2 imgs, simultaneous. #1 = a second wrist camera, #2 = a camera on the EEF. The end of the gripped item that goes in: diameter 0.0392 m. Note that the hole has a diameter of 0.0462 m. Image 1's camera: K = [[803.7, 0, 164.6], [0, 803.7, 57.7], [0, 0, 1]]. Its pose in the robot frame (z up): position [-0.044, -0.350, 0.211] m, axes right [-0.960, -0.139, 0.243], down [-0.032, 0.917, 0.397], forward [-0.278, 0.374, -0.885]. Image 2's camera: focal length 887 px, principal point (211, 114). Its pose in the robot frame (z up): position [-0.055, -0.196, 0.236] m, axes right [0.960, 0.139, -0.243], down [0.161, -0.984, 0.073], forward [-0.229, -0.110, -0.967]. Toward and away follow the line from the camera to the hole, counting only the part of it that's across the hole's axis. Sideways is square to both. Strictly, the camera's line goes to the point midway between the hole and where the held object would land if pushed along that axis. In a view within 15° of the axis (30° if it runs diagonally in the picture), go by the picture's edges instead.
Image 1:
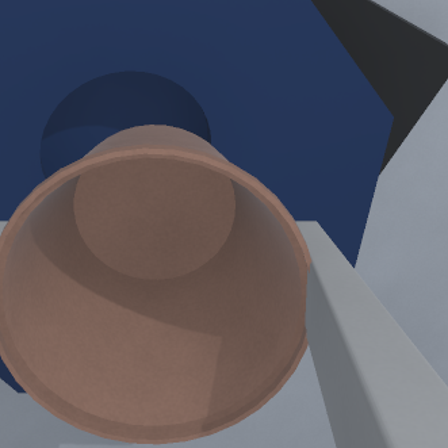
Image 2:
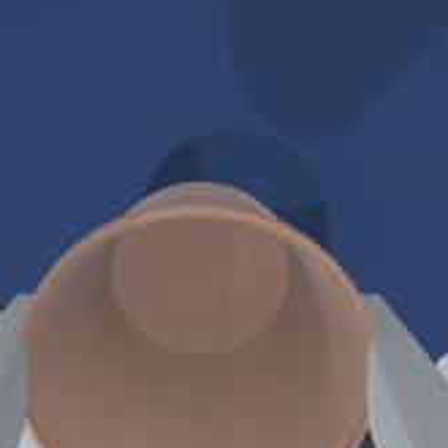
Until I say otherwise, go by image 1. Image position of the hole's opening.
(127, 151)

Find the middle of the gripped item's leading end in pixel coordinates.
(154, 205)

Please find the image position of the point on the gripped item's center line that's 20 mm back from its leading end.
(153, 246)

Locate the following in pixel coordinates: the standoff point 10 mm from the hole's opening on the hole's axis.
(131, 169)

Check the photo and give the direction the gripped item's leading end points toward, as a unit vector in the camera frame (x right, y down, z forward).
[0.00, -0.25, 0.97]

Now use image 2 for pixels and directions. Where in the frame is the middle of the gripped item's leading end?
(200, 270)

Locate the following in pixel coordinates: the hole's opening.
(233, 223)

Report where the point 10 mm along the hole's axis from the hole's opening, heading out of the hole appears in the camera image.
(227, 234)

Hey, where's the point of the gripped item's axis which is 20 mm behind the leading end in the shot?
(198, 315)

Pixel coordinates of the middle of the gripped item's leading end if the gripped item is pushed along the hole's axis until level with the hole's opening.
(223, 232)

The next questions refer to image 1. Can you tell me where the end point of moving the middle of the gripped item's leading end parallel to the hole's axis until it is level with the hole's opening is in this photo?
(136, 142)

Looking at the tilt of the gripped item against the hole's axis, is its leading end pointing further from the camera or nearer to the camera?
further

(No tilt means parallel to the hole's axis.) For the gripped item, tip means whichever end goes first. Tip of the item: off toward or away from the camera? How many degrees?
Away, 9°

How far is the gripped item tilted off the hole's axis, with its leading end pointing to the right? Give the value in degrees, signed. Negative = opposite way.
+8

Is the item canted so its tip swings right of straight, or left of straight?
Right

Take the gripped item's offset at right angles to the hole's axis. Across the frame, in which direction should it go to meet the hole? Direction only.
left

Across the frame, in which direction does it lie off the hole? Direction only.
right

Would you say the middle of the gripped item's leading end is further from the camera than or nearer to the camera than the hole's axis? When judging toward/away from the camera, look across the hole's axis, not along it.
nearer

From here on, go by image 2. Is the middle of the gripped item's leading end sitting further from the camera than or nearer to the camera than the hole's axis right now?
further

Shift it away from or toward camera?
Toward

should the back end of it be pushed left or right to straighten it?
left

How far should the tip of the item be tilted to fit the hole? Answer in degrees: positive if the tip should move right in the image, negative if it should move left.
+12°

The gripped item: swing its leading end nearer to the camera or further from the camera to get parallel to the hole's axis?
further

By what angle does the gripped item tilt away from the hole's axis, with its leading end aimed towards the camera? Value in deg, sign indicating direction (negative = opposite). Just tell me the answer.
+2
